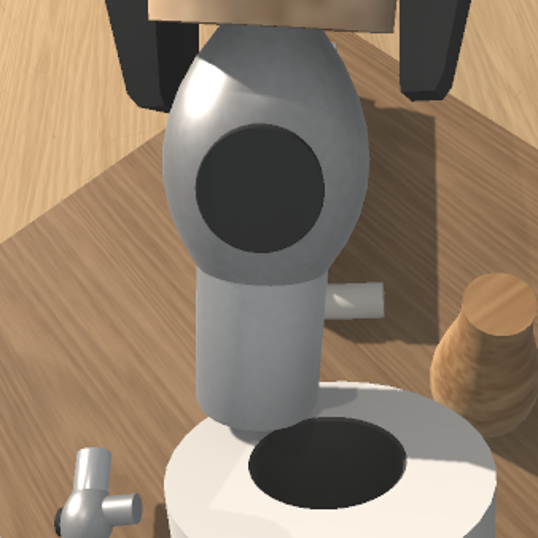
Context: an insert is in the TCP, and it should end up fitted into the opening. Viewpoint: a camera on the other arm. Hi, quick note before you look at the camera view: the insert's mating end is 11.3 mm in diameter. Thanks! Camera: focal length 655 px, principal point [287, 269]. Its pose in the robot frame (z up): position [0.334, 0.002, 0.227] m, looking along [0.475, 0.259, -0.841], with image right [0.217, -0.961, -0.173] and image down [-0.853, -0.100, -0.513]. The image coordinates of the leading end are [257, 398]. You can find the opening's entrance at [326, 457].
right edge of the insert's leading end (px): [314, 399]
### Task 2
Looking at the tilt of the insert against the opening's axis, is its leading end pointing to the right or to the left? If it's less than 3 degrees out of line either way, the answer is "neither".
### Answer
left
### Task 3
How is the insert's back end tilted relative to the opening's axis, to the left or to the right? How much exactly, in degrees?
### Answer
7.1 degrees right
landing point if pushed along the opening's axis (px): [258, 413]
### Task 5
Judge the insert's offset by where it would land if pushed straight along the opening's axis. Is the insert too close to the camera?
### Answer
No.
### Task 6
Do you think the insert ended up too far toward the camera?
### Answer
No
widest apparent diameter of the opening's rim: 152 px
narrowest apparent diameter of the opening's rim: 88 px
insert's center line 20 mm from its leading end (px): [265, 187]
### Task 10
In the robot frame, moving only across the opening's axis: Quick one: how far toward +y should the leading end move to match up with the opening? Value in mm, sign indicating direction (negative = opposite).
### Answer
-7.9
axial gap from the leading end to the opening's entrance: 1.6 mm
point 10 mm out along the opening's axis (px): [319, 346]
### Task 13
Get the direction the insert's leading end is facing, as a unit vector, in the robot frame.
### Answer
[-0.65, 0.04, -0.76]
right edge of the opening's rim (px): [401, 451]
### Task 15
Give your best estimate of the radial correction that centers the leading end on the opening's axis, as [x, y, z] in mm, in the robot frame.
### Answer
[-4.0, -7.9, 4.4]
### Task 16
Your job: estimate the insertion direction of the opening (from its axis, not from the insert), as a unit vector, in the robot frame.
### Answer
[-0.65, -0.09, -0.76]
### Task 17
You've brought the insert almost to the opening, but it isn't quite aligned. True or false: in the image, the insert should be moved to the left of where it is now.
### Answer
False
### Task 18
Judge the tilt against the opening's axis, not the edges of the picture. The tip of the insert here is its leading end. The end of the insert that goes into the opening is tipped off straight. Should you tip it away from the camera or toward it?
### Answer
toward
